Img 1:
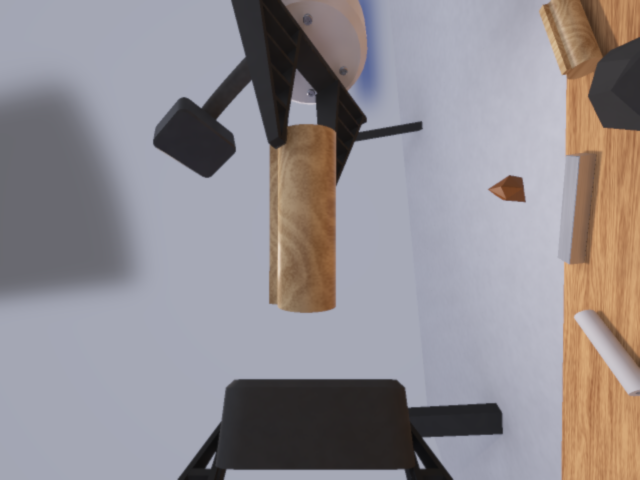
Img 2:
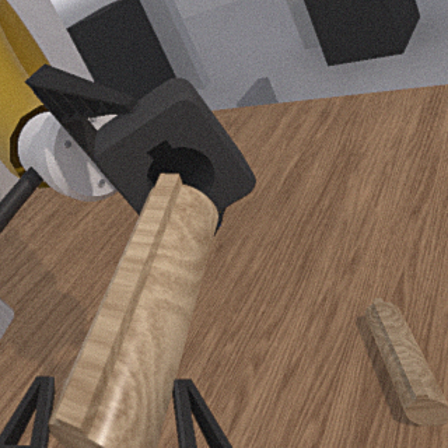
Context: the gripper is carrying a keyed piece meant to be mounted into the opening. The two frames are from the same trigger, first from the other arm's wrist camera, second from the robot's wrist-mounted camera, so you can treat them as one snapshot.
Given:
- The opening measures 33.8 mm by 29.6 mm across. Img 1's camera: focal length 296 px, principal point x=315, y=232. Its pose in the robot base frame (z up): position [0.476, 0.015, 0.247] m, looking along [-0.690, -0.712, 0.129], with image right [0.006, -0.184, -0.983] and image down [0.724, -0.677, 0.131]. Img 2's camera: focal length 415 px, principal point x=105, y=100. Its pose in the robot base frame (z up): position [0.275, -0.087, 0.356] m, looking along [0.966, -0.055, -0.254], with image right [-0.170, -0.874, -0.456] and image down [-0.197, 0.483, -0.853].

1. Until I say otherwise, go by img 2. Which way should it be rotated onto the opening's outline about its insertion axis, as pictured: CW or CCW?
CCW

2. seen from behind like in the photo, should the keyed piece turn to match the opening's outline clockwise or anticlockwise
anticlockwise

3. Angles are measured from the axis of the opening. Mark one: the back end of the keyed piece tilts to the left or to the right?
left

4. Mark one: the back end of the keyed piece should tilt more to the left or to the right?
right

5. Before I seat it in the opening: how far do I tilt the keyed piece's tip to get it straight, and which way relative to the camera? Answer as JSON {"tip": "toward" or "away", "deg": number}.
{"tip": "away", "deg": 11.2}

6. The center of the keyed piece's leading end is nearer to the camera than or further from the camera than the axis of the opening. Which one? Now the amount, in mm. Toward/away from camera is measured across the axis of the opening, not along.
nearer, 6.2 mm

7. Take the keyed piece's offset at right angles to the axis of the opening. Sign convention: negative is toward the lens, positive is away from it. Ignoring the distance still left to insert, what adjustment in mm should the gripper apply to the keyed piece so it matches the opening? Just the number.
6.2

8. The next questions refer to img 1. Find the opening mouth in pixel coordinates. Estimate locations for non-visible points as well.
x=322, y=382

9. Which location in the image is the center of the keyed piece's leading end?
x=307, y=305

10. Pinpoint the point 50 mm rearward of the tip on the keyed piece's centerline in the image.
x=307, y=193

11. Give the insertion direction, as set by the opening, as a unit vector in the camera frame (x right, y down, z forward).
[0.00, 0.88, -0.48]

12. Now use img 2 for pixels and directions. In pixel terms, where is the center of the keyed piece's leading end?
x=182, y=208

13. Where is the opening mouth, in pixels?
x=180, y=177

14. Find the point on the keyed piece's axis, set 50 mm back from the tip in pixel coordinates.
x=134, y=344

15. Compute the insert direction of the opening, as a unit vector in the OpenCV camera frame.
[0.03, -0.36, 0.93]

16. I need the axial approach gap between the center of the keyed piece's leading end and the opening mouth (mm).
30.5 mm

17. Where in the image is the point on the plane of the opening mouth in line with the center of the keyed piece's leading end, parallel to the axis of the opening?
x=172, y=166

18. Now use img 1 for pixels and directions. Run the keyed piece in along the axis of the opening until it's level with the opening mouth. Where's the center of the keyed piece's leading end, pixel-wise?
x=305, y=382
